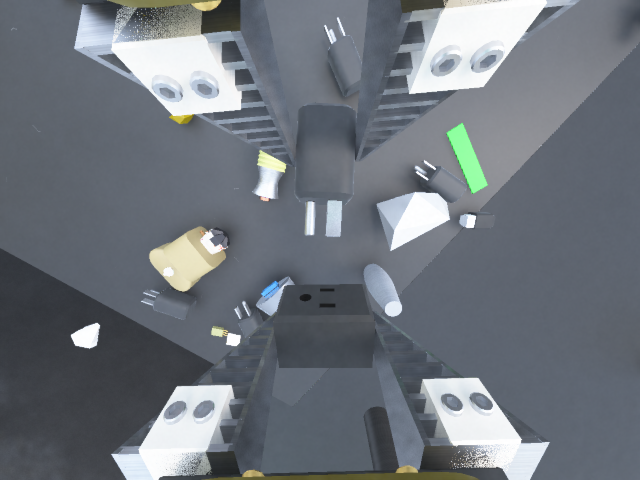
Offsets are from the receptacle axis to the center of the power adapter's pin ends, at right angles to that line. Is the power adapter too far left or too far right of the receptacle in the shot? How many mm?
Right, 3.5 mm

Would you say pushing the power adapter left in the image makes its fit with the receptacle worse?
No

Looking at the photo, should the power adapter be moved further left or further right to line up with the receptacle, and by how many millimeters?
Further left, 3.5 mm

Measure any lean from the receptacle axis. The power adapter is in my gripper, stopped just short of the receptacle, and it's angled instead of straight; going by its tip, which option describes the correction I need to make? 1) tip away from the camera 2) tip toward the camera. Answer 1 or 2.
1

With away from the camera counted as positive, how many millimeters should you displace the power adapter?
-5.1 mm

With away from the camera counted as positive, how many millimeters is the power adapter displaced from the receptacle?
5.1 mm

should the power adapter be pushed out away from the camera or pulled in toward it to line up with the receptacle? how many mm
pulled in toward the camera, 5.1 mm

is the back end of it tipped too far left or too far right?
right
